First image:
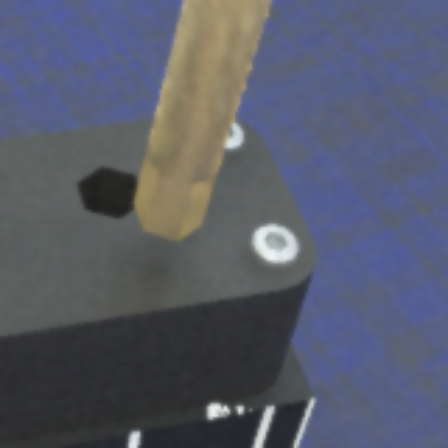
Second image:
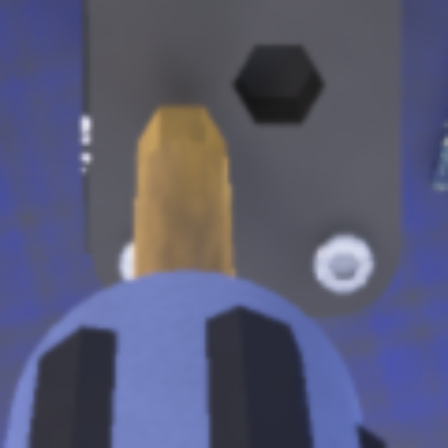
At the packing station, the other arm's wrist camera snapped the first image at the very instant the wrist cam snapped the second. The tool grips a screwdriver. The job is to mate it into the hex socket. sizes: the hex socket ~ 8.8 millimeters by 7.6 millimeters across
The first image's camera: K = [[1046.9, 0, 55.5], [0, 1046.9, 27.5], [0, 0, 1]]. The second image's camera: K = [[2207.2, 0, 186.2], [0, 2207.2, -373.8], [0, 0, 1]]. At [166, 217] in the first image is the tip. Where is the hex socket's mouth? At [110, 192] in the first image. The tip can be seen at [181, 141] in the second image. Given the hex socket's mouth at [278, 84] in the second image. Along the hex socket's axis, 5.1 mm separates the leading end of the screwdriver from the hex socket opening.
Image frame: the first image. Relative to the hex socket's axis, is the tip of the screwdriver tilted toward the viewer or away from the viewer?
toward
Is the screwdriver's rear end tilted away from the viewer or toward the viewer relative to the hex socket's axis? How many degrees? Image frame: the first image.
away, 2 degrees
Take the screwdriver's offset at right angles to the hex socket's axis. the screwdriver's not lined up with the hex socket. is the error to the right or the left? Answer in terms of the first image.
to the right
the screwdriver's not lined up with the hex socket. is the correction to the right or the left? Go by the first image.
to the left
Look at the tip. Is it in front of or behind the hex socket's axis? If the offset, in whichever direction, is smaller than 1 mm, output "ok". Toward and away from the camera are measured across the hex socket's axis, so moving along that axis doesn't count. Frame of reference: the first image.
in front
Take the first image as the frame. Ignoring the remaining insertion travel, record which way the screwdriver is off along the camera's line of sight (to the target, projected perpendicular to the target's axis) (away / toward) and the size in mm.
Toward, 7.0 mm
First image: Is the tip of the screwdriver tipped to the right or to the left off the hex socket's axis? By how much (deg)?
left, 4 degrees
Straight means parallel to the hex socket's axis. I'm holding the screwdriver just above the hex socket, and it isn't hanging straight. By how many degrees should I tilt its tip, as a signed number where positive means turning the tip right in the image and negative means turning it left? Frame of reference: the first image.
4°
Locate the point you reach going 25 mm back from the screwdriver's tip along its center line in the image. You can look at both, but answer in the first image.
[212, 50]
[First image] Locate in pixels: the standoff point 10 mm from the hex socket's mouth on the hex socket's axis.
[117, 135]
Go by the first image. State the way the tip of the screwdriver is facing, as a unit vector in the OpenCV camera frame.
[-0.12, 0.78, 0.62]
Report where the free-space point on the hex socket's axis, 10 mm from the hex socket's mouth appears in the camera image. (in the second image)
[283, 114]
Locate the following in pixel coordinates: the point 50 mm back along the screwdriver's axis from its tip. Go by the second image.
[185, 411]
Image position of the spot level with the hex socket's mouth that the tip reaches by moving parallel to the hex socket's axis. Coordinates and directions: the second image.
[181, 125]
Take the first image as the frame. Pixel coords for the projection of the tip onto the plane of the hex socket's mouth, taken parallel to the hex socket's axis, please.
[161, 245]
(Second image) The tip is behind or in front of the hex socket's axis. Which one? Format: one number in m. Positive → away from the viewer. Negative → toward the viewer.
0.0031
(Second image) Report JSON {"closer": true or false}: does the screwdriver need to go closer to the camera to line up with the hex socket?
{"closer": true}
